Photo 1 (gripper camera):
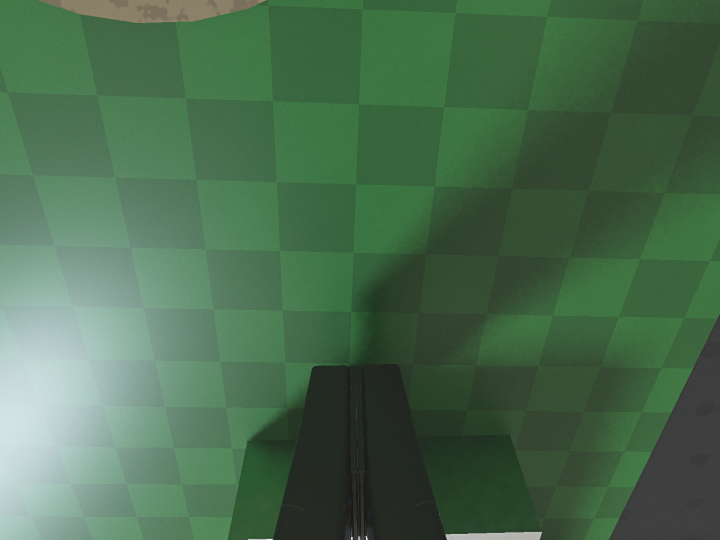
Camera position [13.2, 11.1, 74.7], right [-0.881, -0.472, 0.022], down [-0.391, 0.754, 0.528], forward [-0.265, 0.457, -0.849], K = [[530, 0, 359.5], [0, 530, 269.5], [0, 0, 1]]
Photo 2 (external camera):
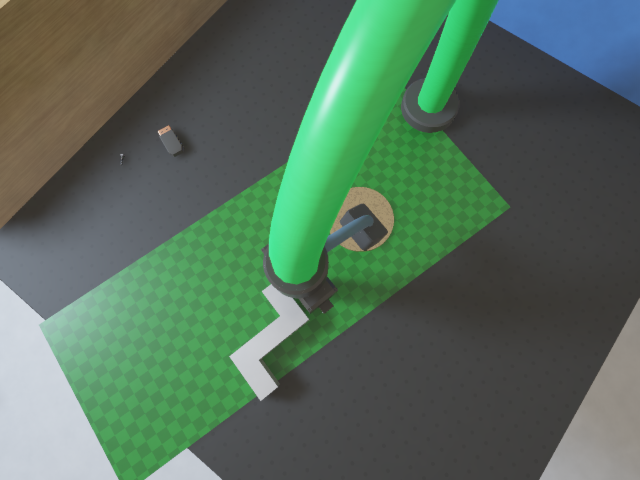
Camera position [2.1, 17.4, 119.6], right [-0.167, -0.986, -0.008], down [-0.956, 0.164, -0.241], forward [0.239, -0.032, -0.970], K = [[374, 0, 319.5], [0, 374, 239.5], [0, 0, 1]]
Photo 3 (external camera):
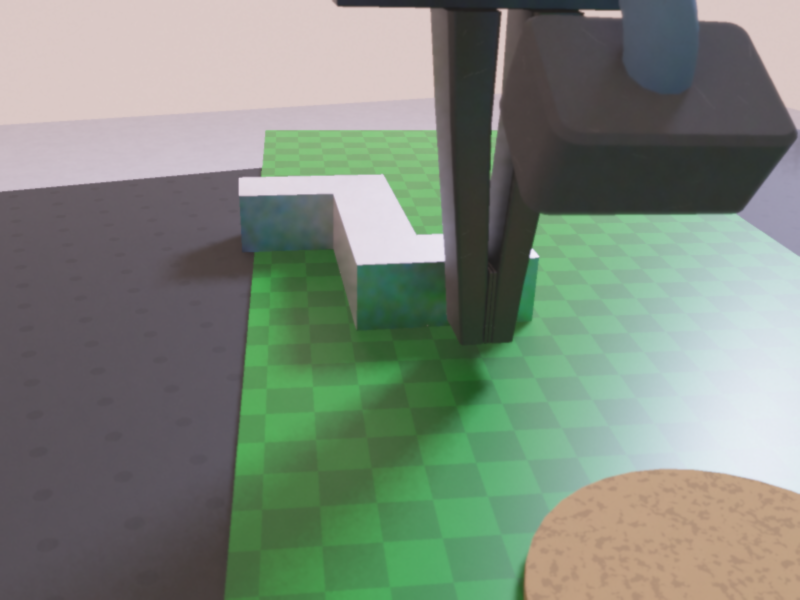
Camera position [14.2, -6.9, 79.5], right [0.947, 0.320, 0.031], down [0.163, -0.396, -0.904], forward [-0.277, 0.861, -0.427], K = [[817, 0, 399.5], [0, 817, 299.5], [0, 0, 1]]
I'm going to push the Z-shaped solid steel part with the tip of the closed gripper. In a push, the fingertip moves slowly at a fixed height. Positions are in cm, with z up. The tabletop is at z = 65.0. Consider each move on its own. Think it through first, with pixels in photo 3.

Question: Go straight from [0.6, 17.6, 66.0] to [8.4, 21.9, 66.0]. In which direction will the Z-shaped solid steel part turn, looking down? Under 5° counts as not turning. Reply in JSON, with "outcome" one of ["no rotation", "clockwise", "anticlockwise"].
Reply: Center of mass: [371, 242]
Path: [252, 306] to [485, 295]
Looking along the push, its line passes 5.2 cm right of the center of mass.
Pushing on the right turns it counterclockwise.
Answer: {"outcome": "anticlockwise"}

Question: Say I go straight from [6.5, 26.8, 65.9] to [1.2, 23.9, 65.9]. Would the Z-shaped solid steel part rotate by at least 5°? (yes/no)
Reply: Center of mass: [371, 242]
Path: [467, 248] to [334, 254]
The line of the push goes through the center of mass.
That leaves almost no lever to turn it.
Answer: no
